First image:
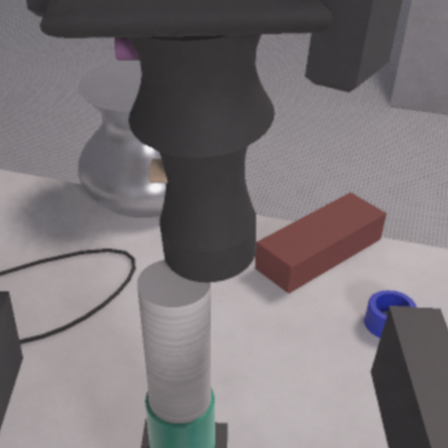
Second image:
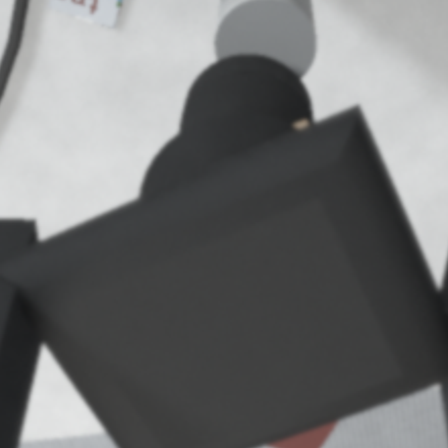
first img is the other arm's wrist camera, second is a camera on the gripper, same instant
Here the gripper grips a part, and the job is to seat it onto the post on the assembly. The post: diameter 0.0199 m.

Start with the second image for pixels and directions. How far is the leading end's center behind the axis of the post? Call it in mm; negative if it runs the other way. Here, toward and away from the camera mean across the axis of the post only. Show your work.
The second image: leading end at [248, 114], post at [265, 45]
The first image: leading end at [209, 249], post at [173, 281]
Let g be the gap along the axis, d the offset away from the second image's camera, and s the offset to the right in the second image
s ≈ -3.1 mm
In the second image it looks 13.7 mm out along the axis: 0.38 g + 0.93 d + 0.02 s = 13.7
In the first image it looks 8.3 mm out along the axis: 0.75 g + 0.55 d + 0.37 s = 8.3
Solving: g = 2.5 mm, d = 13.8 mm
So: 13.8
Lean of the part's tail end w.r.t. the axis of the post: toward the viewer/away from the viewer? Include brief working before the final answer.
If it were straight, the part would be seen about 27° from end-on
It's seen about 21° from end-on
Its tail end leans 27 - 21 = 6° toward the viewer, so its leading end points away from the viewer
So: Toward
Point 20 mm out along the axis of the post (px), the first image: [170, 220]
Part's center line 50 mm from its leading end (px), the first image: [199, 82]
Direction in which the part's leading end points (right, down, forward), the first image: [0.05, 0.64, 0.76]
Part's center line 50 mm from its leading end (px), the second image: [242, 235]
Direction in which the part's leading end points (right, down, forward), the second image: [0.02, -0.50, 0.87]
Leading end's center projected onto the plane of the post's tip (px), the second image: [248, 109]
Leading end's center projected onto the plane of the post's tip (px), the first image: [209, 256]
